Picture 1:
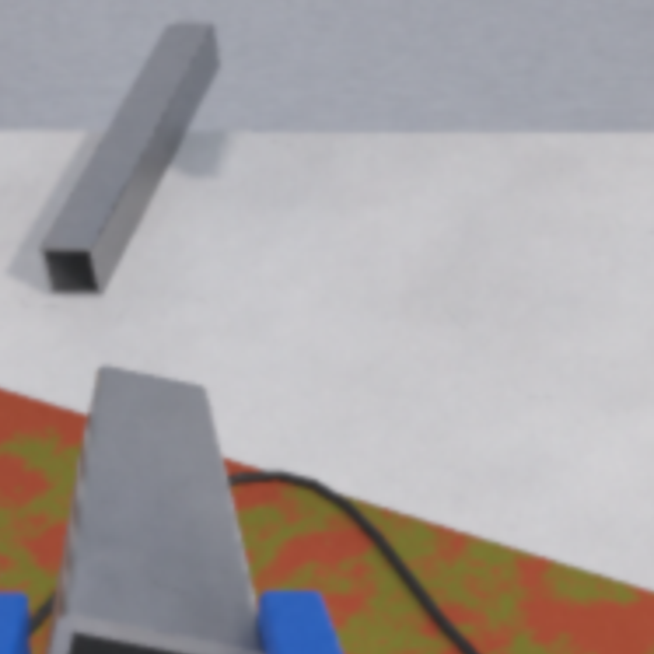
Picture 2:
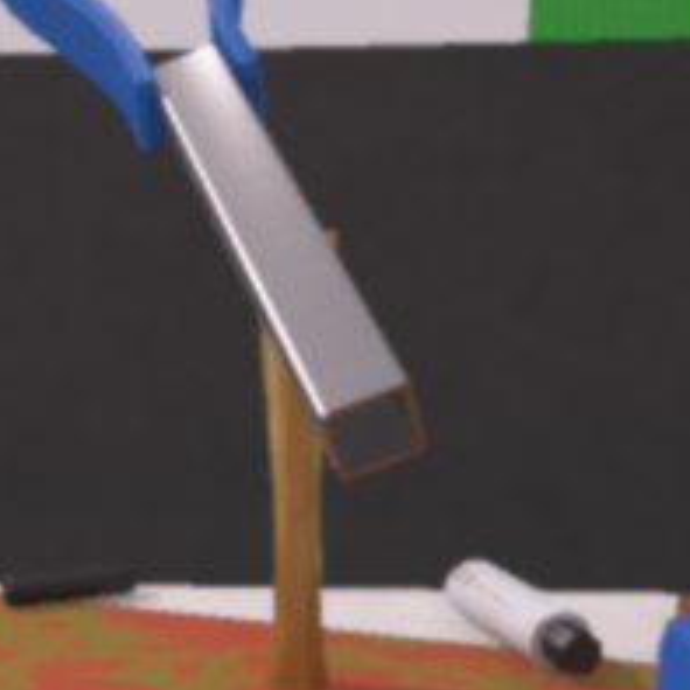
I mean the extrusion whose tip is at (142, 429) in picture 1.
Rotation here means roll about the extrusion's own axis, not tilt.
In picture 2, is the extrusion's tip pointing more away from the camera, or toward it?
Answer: Toward
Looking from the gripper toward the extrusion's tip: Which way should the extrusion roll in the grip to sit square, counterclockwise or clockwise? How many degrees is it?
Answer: 12° counterclockwise
